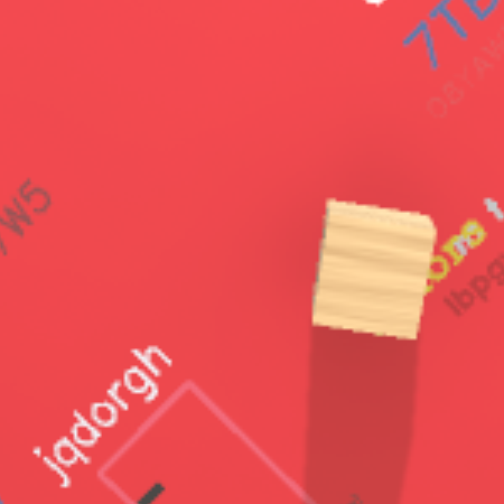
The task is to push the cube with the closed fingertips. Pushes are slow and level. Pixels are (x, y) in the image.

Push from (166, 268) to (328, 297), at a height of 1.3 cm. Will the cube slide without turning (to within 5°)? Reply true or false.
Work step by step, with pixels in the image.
In the image, it goes mostly right.
The center of mass is at (371, 268).
The push's line passes below the center of mass.
Pushing right, below the center of mass, turns it counterclockwise.
Answer: false
